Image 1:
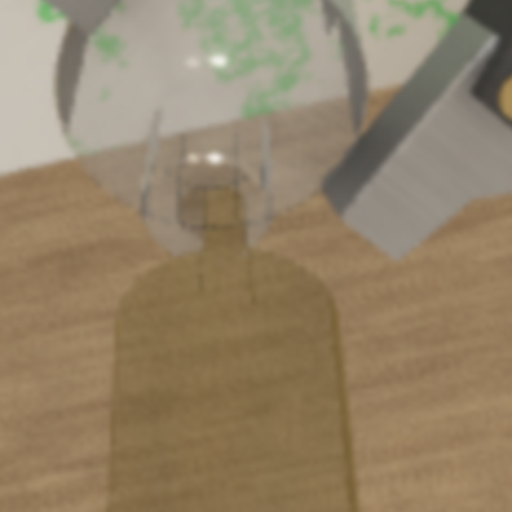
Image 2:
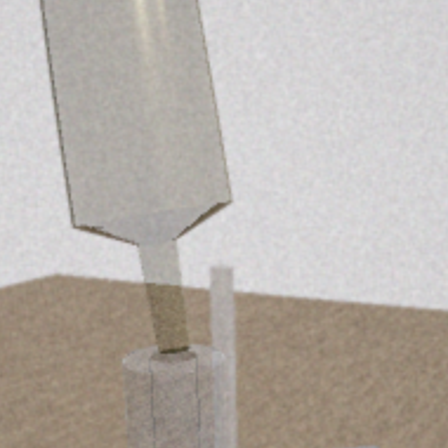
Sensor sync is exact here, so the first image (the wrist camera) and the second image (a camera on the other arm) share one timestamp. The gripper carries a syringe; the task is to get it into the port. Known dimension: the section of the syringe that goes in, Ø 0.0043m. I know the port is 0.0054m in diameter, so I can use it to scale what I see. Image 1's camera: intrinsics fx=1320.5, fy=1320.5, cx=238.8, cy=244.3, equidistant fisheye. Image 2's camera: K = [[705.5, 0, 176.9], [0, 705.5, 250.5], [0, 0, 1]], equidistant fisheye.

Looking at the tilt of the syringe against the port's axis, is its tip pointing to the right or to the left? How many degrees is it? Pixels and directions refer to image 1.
1.8° left
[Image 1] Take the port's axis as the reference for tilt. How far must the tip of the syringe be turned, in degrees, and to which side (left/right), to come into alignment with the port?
1.8 degrees, right
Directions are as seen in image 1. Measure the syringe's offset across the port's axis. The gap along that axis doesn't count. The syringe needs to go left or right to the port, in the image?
Left
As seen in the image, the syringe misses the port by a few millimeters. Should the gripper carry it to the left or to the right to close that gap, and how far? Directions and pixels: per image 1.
To the left, 1.5 mm
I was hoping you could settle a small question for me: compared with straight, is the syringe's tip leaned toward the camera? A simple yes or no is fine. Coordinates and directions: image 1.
Yes
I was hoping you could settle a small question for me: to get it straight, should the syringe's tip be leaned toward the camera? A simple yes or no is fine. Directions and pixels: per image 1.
No
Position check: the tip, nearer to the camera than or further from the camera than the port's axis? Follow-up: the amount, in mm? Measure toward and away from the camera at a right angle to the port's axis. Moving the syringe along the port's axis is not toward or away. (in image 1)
2.1 mm nearer
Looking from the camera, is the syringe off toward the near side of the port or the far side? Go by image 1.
Near side
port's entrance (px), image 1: (206, 212)
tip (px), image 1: (223, 201)
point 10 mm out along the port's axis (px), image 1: (204, 280)
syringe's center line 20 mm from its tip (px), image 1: (228, 378)
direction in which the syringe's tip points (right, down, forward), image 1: [-0.03, -0.69, 0.72]
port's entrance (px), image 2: (173, 355)
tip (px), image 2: (174, 350)
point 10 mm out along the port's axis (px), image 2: (169, 268)
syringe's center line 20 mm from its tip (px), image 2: (145, 168)
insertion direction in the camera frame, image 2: [0.04, 0.99, 0.12]
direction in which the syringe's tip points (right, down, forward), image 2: [0.16, 0.99, 0.03]
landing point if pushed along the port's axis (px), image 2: (175, 362)
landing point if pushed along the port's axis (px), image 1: (223, 193)
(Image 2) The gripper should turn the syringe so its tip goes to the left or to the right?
So the tip goes to the left.
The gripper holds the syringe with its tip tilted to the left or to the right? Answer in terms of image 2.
The tip is tilted to the right.
